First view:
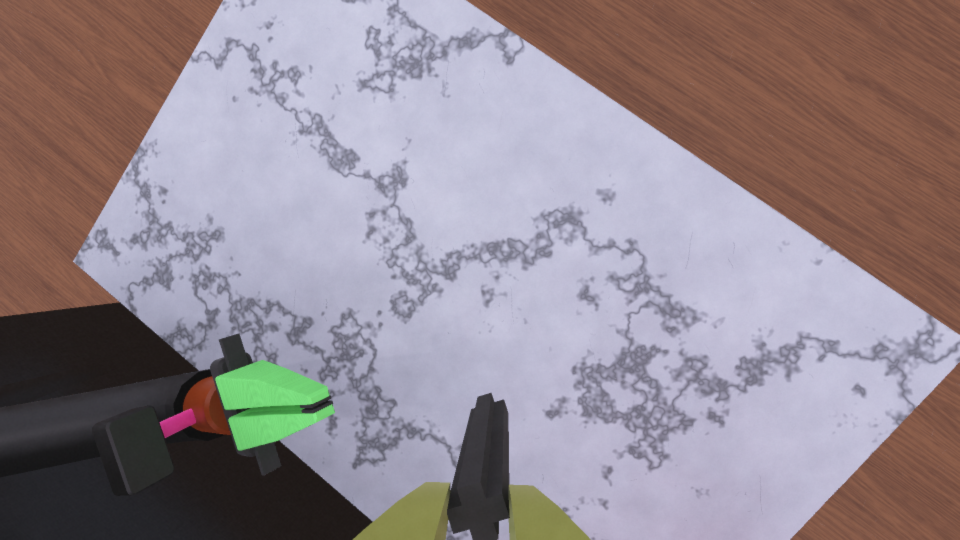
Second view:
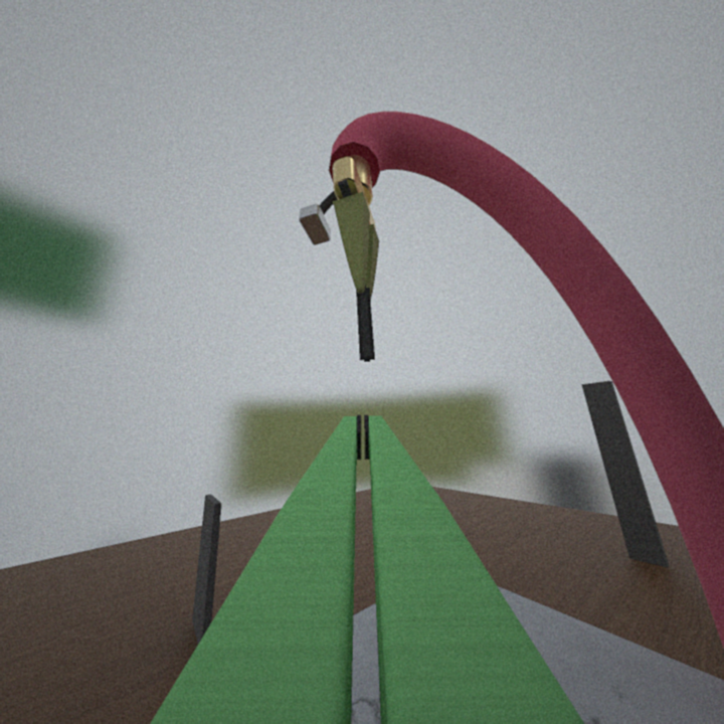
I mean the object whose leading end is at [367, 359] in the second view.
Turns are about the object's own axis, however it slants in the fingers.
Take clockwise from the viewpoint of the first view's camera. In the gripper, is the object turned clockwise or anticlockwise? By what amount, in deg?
anticlockwise, 19°

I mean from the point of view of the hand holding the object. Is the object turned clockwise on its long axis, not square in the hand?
no
